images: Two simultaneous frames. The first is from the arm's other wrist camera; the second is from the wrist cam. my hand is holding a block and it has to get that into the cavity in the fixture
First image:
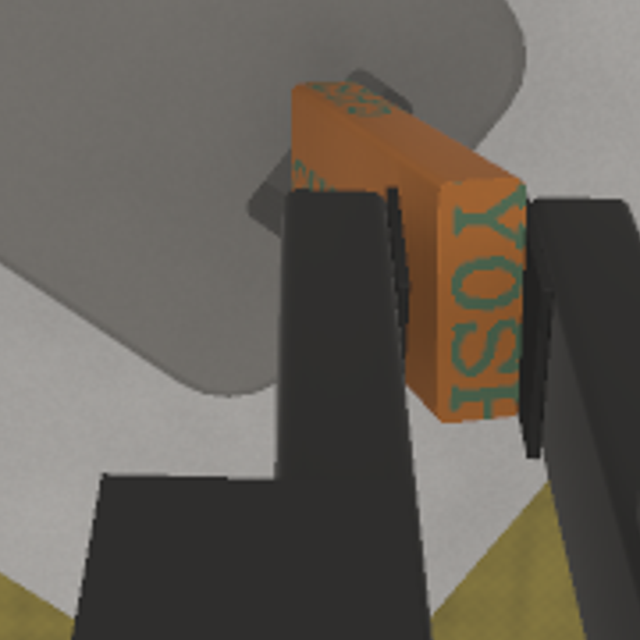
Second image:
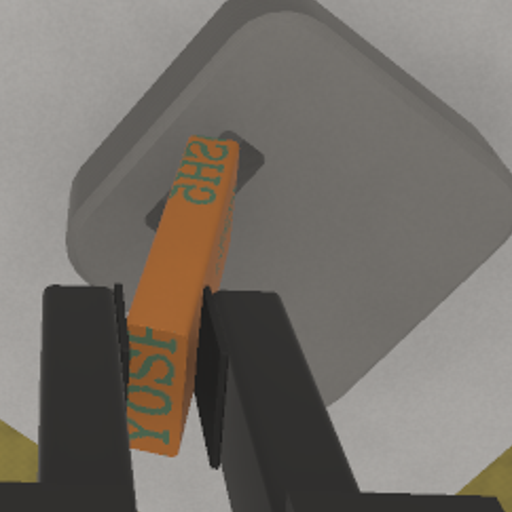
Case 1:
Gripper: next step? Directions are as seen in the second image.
Swing the block's back end 14 deg right and 6 deg toward the camera, pivoting on its tip. Roll it 36 deg clockwise, as seen from its back end. Shift the block 0.8 mm left and 0.6 mm away from the camera. Then push it straight in.
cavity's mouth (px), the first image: x=329, y=159
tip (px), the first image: x=325, y=174
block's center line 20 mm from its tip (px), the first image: x=383, y=221
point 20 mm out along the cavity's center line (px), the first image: x=343, y=234
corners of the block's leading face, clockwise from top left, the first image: x=291, y=83, x=360, y=80, x=358, y=263, x=289, y=269
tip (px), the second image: x=209, y=193
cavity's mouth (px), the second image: x=204, y=190
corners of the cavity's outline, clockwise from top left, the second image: x=227, y=126, x=269, y=158, x=182, y=251, x=140, y=221
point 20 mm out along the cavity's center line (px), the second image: x=214, y=251
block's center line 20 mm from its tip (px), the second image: x=187, y=269
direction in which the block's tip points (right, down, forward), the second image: [0.27, -0.45, 0.85]
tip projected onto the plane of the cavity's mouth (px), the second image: x=208, y=186
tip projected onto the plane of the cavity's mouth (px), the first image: x=323, y=165
